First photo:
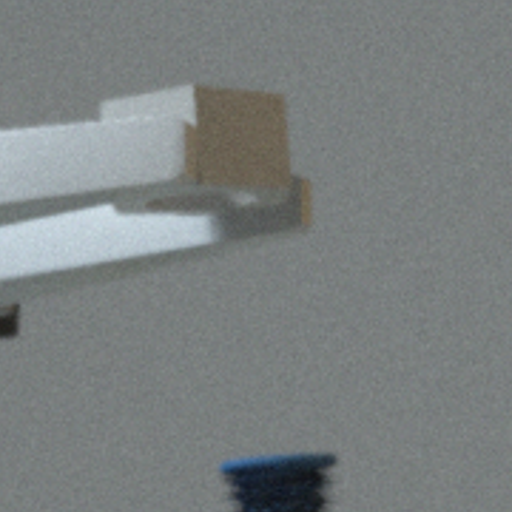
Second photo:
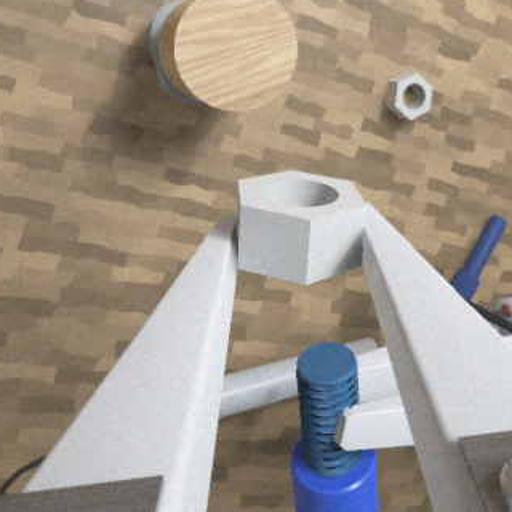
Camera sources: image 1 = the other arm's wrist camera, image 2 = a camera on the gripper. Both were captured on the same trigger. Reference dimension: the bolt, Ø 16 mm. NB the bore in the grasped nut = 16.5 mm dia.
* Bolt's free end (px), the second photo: [326, 360]
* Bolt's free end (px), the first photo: [278, 459]
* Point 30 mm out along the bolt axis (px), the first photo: [264, 236]
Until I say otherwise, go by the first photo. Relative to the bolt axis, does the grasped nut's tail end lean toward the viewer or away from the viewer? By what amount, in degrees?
Toward, 9°
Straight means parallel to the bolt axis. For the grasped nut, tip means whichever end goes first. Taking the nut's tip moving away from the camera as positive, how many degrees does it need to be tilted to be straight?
-9°
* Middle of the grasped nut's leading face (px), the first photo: [201, 202]
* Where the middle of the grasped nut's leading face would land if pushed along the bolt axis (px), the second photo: [308, 404]
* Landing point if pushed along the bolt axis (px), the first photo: [214, 470]
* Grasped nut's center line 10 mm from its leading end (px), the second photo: [299, 208]
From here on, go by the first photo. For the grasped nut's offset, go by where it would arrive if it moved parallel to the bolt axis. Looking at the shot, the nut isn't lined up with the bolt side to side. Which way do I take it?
Right
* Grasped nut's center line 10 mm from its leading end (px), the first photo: [196, 134]
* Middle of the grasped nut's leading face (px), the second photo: [295, 252]
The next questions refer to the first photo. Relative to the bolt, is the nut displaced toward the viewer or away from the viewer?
Away from the viewer
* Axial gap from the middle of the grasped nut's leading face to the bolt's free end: 39.2 mm
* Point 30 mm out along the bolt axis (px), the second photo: [318, 254]
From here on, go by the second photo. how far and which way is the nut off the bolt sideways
5.2 mm left
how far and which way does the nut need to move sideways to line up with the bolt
5.2 mm right
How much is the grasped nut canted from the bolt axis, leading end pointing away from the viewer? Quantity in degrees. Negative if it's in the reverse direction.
-4
